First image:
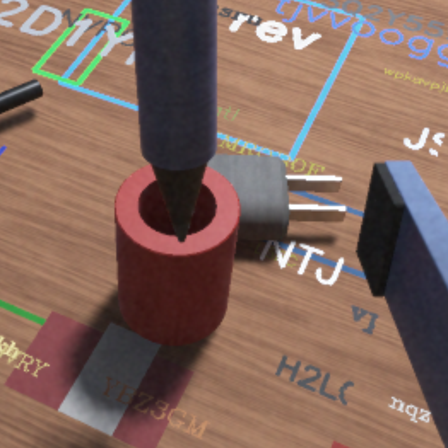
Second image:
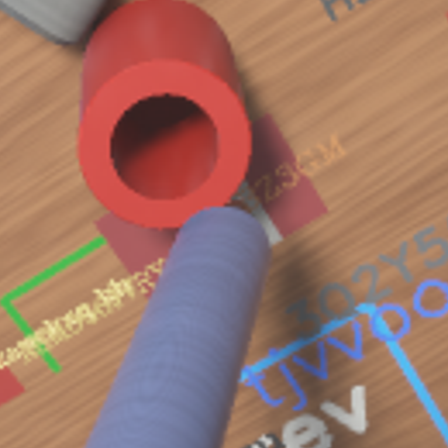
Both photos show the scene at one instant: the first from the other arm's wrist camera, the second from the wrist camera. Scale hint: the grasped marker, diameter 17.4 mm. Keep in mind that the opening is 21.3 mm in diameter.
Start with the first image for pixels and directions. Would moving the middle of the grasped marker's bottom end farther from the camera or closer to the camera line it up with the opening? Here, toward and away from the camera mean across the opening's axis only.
Farther

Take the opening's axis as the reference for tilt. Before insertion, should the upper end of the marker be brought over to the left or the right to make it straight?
right

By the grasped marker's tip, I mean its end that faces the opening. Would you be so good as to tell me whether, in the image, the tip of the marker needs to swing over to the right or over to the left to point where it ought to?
It needs to swing 4° over to the left.

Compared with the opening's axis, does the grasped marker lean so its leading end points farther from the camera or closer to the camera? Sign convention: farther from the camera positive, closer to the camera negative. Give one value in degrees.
-11

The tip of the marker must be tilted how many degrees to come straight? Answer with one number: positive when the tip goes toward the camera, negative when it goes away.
-11°
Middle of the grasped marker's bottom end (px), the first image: (181, 240)
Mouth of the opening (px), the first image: (177, 205)
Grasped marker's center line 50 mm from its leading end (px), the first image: (176, 65)
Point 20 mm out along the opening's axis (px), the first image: (179, 154)
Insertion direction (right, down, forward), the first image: [0.02, 0.65, 0.76]
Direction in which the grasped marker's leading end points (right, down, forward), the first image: [0.07, 0.78, 0.62]
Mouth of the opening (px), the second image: (164, 148)
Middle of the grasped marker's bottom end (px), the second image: (241, 200)
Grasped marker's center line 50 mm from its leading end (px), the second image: (206, 300)
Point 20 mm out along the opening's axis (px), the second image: (167, 187)
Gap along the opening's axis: 6.5 mm
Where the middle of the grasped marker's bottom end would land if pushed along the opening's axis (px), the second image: (238, 188)
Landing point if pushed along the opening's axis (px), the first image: (180, 255)

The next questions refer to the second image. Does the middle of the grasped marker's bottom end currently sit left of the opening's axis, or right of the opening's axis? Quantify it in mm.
Right, 13.2 mm
